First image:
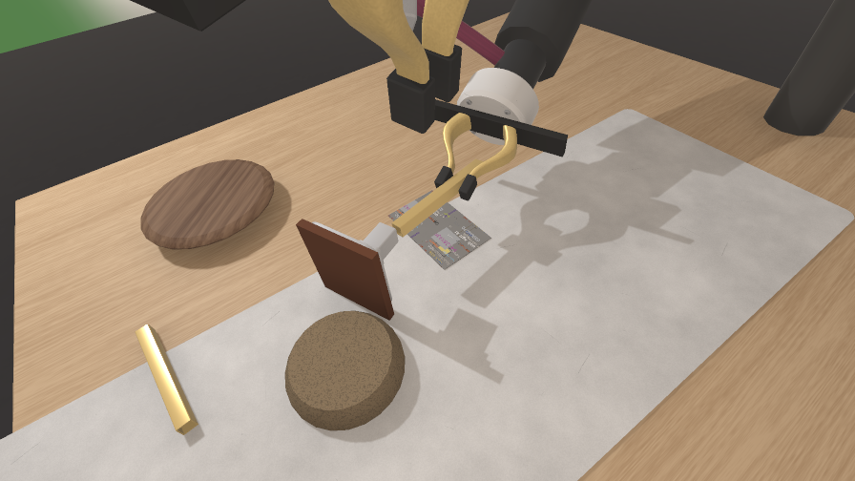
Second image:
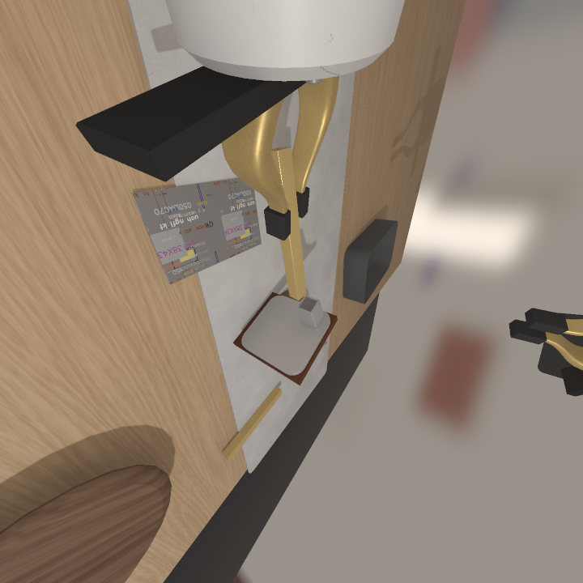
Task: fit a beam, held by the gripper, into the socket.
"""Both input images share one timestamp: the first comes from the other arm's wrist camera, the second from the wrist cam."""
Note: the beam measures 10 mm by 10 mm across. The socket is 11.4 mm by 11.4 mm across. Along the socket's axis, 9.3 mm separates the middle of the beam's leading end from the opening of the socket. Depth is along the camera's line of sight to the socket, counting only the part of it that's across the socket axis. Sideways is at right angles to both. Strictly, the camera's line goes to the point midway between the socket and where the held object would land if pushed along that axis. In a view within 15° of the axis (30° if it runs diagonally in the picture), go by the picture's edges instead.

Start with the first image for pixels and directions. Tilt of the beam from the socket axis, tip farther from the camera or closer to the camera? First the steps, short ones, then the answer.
Tip at (397, 230)
50 mm back along its center line: (443, 194)
If it were straight, that would be at (431, 189)
The difference has a component of 5.5 px closer to the camera
At about 0.78 px/mm, that's 5.5 / 0.78 = 7.1 mm
Its tail end leans asin(7.1 / 50) = 8° that way, so its tip points farther from the camera
Answer: Farther
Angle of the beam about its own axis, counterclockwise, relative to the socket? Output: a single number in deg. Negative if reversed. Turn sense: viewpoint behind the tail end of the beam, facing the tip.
-9
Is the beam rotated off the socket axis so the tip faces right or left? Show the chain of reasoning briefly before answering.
Tip at (397, 230)
50 mm back along its center line: (443, 194)
If it were straight, that would be at (431, 189)
The difference has a component of 11.5 px right
At about 1.25 px/mm, that's 11.5 / 1.25 = 9.2 mm
Its tail end leans asin(9.2 / 50) = 11° that way, so its tip points left
Answer: Left
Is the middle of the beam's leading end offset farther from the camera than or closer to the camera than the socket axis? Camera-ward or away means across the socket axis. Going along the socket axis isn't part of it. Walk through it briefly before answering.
The first image: tip at (397, 230), socket at (389, 232)
The second image: tip at (297, 294), socket at (308, 304)
Let g be the gap along the axis, d the offset away from the first image's camera, and s the offset to the right in the first image
s ≈ 3.6 mm
In the first image it looks 5.0 mm out along the axis: 0.87 g - 0.5 d = 5.0
In the second image it looks -5.1 mm across the axis (right is positive): -0.97 d + 0.24 s = -5.1
Solving: g = 9.3 mm, d = 6.1 mm
Answer: Farther
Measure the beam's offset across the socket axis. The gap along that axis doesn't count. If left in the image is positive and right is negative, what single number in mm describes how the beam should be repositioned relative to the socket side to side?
+3.6 mm
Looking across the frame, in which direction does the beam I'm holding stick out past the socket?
To the right.
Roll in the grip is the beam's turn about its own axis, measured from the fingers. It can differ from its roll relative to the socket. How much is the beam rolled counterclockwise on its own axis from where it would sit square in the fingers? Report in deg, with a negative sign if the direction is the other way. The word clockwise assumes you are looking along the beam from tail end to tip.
-11
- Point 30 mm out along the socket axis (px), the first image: (411, 206)
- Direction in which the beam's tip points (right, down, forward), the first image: [-0.69, 0.58, -0.43]
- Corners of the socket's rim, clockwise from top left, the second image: (305, 296), (317, 300), (310, 311), (298, 307)
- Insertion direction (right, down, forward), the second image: [0.27, 0.61, 0.74]
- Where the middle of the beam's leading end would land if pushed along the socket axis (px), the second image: (300, 301)
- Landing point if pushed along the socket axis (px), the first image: (390, 238)
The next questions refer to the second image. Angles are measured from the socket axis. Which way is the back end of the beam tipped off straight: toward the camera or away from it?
The back end is tipped away from the camera.
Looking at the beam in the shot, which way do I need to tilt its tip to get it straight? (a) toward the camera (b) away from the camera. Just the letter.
b
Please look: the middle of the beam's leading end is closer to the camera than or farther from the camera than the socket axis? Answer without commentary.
Farther
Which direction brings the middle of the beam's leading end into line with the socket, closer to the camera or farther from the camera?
Closer
